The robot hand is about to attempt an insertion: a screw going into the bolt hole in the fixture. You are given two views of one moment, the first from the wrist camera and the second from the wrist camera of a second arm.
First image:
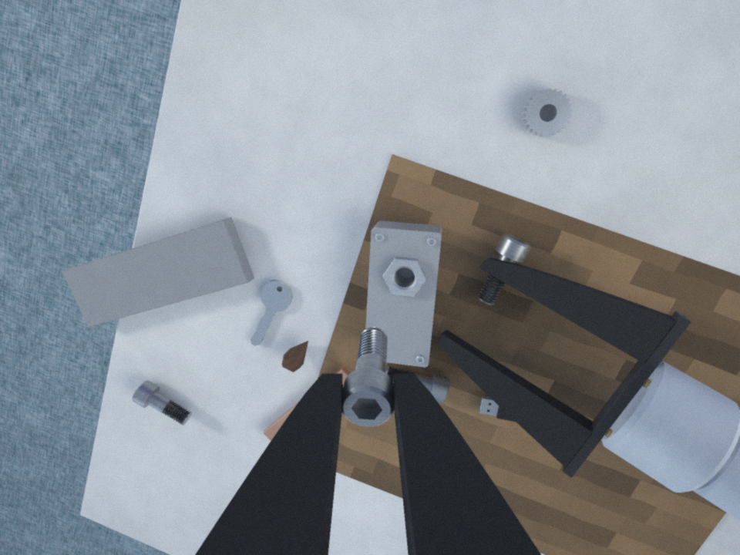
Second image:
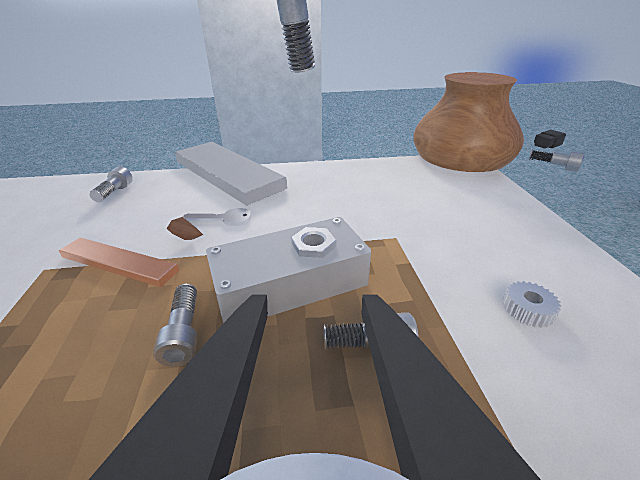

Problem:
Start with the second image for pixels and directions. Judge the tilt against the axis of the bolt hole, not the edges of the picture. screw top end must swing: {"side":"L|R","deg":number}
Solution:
{"side":"R","deg":7}
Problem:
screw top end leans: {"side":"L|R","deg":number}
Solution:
{"side":"L","deg":7}
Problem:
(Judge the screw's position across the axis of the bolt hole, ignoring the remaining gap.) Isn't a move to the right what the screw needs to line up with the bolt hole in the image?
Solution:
Yes
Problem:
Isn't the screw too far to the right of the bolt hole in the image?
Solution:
No
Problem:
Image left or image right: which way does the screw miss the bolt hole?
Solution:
Image left
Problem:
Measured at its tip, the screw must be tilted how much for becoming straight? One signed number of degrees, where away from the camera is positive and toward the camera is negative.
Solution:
-9°
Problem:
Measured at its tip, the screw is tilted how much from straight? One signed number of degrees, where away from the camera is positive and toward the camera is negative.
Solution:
+9°
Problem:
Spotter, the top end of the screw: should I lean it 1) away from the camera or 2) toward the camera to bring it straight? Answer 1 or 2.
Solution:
1
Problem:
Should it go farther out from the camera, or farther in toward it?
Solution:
Farther in toward the camera, 3.9 mm.
